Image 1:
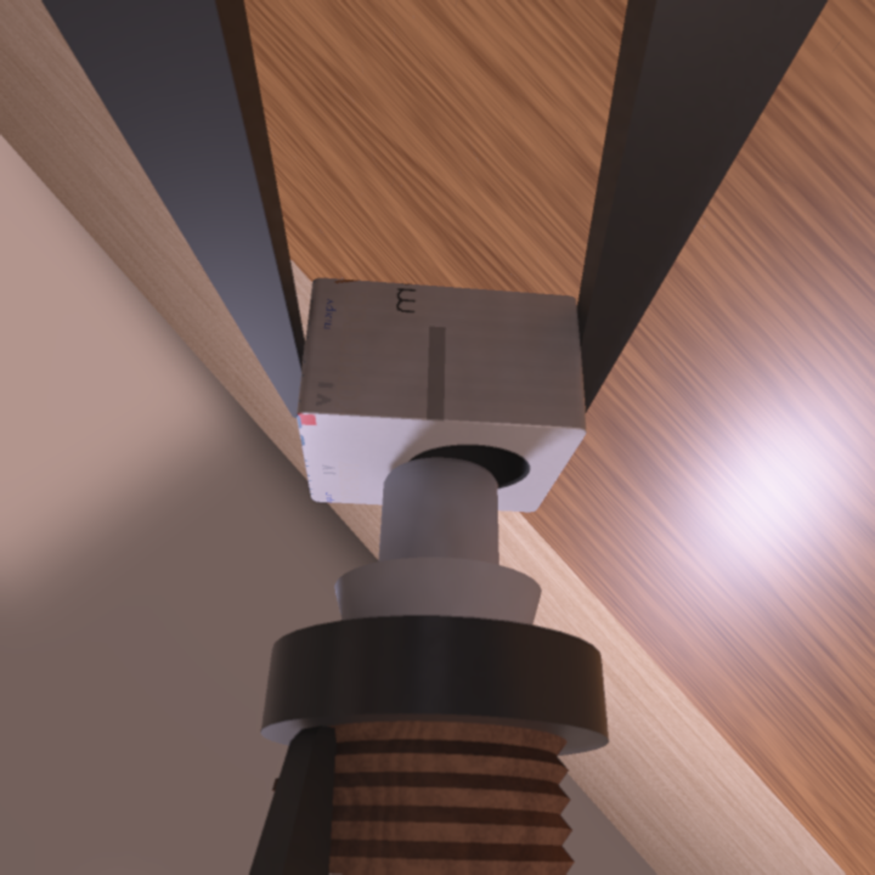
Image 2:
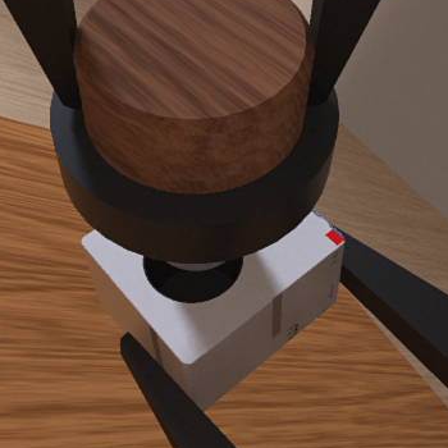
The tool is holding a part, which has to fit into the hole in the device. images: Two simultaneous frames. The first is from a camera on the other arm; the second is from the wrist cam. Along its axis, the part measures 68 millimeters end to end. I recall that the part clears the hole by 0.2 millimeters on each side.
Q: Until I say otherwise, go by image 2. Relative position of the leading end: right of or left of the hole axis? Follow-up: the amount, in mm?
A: Right, 1.5 mm
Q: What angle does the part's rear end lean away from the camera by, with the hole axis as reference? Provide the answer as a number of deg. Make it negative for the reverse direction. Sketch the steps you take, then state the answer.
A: Leading end at [196, 231]
50 mm back along its center line: [194, 98]
If it were straight, that would be at [180, 88]
The difference has a component of 10.1 px closer to the camera
At about 3.5 px/mm, that's 10.1 / 3.5 = 2.9 mm
Its rear end leans asin(2.9 / 50) = 3° that way, so its leading end points farther from the camera
Final answer: -3
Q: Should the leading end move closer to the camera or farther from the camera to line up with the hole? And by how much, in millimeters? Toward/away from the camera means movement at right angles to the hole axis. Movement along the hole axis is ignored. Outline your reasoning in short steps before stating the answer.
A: Image 2: leading end at [196, 231], hole at [193, 258]
Image 1: leading end at [440, 483], hole at [468, 469]
Let g be the gap along the axis, d the offset away from image 2's camera, and s the offset to the right in image 2
s ≈ 1.5 mm
In image 2 it looks 6.4 mm out along the axis: 0.55 g + 0.84 d - 0.01 s = 6.4
In image 1 it looks 2.7 mm out along the axis: 0.92 g + 0.29 d - 0.25 s = 2.7
Solving: g = 1.2 mm, d = 6.9 mm
Final answer: Closer, 6.9 mm
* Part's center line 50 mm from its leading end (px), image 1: [434, 750]
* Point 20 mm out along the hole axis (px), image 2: [187, 209]
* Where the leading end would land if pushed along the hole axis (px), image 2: [196, 234]
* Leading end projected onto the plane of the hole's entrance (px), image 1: [440, 477]
